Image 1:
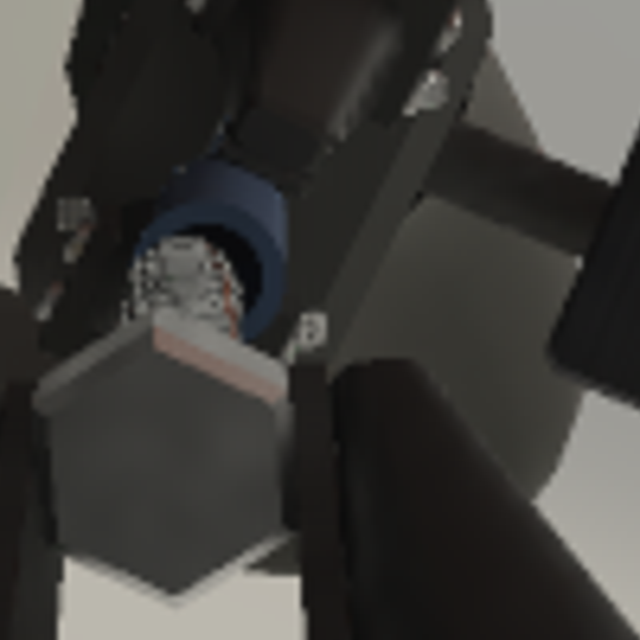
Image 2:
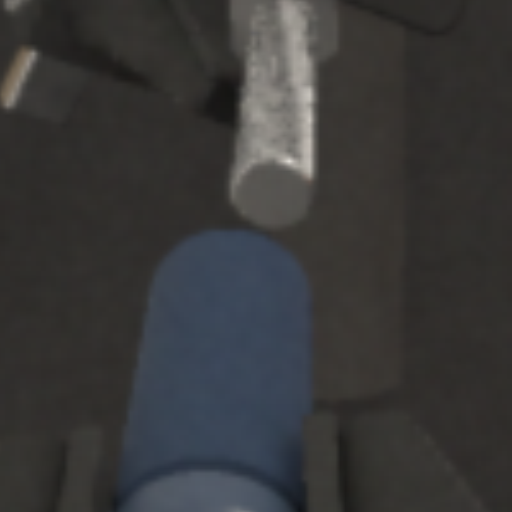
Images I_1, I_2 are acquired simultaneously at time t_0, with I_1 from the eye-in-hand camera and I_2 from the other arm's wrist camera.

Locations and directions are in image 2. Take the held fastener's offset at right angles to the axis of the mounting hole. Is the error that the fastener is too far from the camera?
Yes

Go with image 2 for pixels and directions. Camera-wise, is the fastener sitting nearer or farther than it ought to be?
farther

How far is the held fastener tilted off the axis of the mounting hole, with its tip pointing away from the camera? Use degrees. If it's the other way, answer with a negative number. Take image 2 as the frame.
+2

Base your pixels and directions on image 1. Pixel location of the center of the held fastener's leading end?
[183, 288]

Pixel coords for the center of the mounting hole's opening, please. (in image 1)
[208, 277]

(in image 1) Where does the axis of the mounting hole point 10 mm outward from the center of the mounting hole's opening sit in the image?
[203, 296]

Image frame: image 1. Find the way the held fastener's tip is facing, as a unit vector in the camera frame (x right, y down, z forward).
[-0.13, 0.05, 0.99]

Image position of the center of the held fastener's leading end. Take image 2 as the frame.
[272, 194]

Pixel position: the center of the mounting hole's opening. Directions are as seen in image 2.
[230, 301]

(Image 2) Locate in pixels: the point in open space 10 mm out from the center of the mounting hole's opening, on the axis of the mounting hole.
[235, 248]

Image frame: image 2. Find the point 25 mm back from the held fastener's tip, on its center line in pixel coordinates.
[279, 95]

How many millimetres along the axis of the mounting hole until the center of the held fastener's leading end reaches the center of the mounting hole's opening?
26 mm

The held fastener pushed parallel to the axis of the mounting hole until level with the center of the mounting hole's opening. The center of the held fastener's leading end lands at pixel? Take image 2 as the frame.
[266, 324]

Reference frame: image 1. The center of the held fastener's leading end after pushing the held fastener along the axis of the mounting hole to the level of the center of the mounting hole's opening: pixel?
[197, 237]
